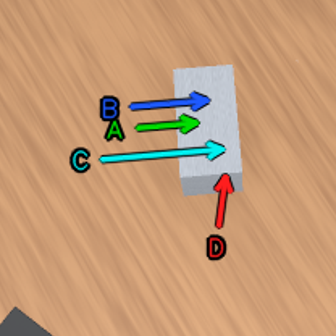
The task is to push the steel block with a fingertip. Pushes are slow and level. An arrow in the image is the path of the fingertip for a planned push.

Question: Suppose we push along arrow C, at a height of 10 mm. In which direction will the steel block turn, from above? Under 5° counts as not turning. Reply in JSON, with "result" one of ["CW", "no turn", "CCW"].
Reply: {"result": "CCW"}
